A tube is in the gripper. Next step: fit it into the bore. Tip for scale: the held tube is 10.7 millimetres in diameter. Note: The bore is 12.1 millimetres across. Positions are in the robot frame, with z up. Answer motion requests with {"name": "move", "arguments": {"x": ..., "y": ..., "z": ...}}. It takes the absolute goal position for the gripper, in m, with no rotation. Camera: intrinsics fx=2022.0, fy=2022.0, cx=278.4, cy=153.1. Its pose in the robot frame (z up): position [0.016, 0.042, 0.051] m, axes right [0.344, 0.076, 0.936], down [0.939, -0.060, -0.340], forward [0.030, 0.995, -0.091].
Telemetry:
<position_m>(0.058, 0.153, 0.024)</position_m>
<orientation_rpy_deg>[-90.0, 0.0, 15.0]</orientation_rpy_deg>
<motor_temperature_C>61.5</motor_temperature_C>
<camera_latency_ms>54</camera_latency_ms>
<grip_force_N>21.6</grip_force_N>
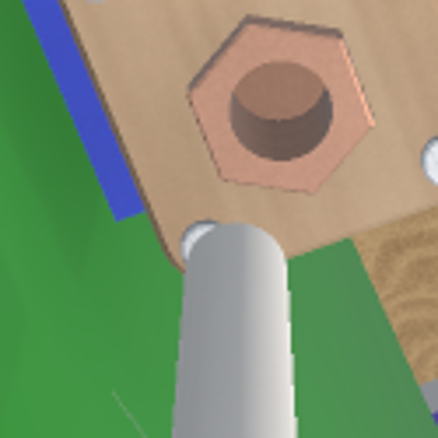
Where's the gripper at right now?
(0.058, 0.153, 0.024)
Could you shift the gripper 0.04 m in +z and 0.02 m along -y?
{"name": "move", "arguments": {"x": 0.058, "y": 0.133, "z": 0.064}}
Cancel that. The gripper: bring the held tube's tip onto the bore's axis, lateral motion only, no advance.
{"name": "move", "arguments": {"x": 0.051, "y": 0.151, "z": 0.032}}
